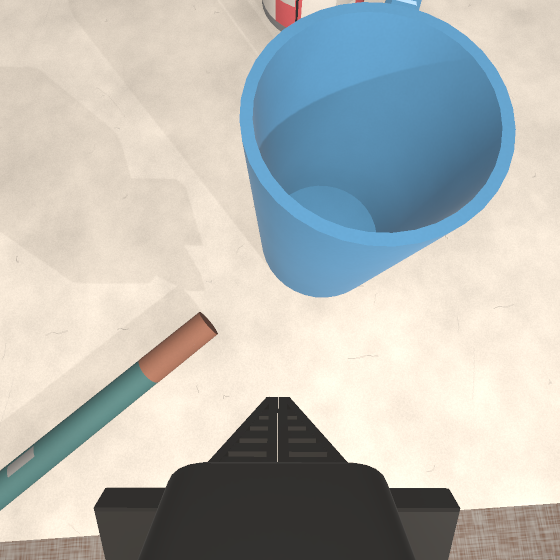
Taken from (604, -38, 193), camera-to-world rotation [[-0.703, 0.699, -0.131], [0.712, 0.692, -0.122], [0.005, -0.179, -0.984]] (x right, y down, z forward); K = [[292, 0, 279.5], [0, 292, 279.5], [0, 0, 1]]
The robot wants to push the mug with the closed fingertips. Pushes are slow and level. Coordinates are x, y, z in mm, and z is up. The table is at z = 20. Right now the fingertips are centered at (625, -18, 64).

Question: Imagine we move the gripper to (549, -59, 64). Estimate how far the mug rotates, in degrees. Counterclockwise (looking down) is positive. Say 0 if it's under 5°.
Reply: 0
